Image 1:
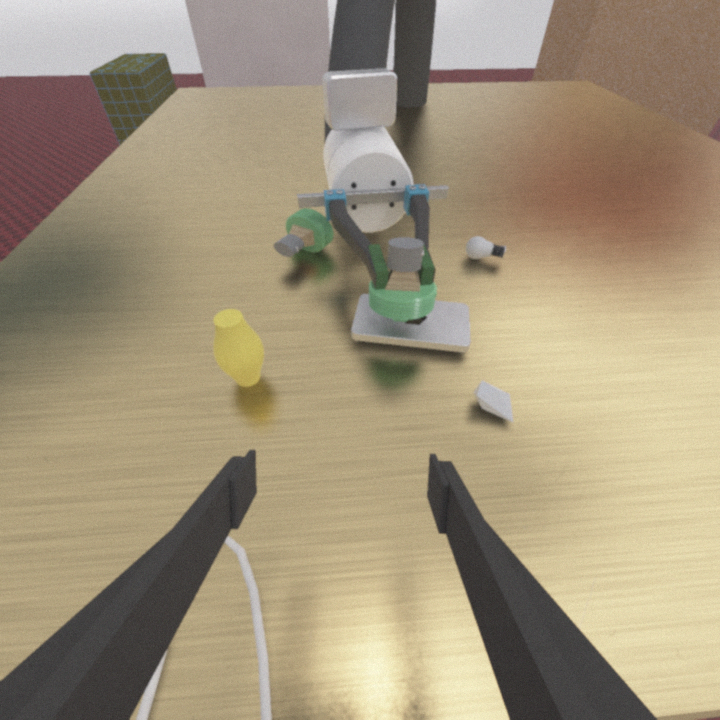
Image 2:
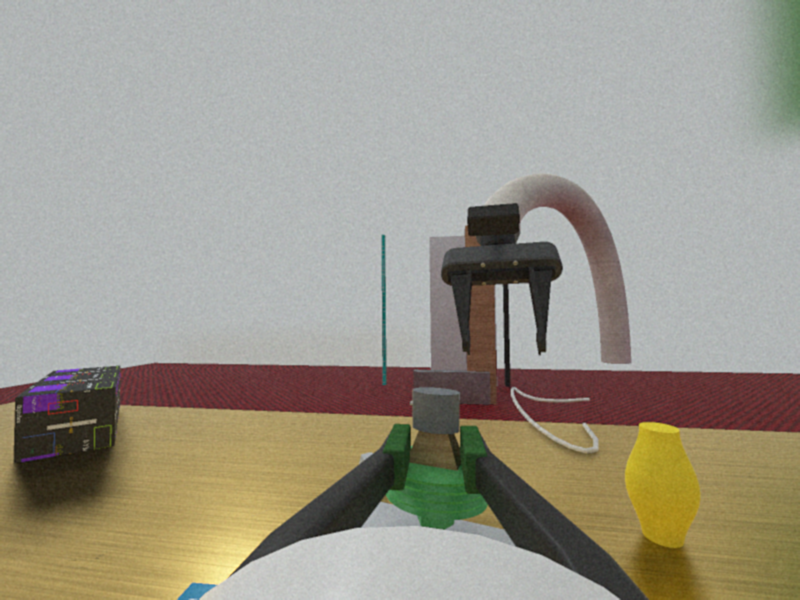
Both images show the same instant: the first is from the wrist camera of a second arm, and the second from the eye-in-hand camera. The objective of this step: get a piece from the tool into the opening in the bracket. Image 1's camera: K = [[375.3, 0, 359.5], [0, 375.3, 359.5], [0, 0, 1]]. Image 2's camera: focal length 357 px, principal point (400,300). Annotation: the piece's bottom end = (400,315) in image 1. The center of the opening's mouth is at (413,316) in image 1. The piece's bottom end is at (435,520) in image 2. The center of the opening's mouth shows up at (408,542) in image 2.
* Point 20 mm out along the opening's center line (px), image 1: (416,294)
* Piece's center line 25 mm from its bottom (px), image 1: (402,286)
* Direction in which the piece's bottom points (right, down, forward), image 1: [0.02, 0.68, 0.73]
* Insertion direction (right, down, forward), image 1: [0.00, 0.68, 0.73]
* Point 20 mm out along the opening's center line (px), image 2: (408,495)
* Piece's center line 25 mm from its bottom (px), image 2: (435,463)
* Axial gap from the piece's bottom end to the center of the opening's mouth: 6.7 mm
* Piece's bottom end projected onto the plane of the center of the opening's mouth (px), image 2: (435,536)
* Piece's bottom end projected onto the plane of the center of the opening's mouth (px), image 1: (399,322)
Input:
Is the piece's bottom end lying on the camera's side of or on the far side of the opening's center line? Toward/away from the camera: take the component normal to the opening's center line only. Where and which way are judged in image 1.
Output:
Camera's side
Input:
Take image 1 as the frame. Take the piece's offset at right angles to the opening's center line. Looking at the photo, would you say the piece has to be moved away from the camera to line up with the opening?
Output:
Yes
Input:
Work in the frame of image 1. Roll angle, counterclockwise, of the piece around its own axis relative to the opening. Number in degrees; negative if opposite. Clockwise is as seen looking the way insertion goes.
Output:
2
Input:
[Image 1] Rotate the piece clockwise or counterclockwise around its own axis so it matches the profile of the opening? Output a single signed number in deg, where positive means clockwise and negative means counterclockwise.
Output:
2
